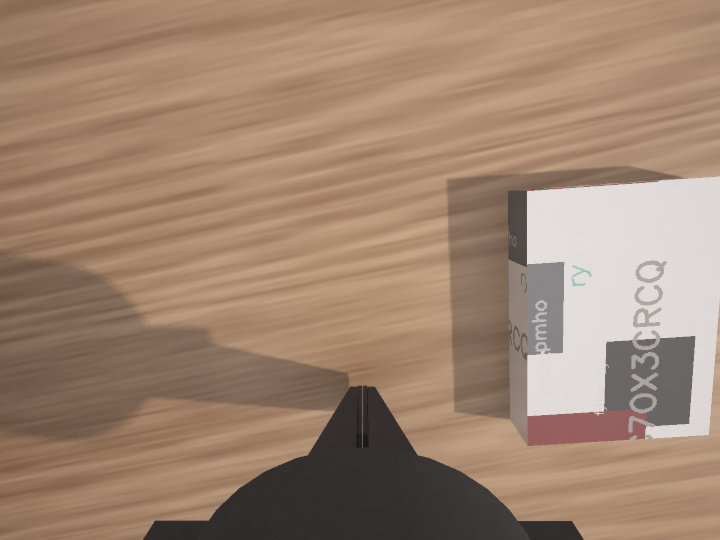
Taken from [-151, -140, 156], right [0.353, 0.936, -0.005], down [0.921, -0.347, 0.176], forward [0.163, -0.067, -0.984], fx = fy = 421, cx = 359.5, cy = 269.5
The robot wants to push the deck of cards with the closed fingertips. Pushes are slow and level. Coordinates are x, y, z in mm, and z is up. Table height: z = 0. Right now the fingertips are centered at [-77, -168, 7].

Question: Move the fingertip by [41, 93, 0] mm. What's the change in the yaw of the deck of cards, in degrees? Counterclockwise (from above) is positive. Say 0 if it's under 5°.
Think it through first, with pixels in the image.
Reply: The push goes from [362, 404] to [627, 418].
In the image, it goes mostly right.
The center of mass is at [607, 311].
The push's line passes below the center of mass.
Pushing right, below the center of mass, turns it counterclockwise.
Answer: 41
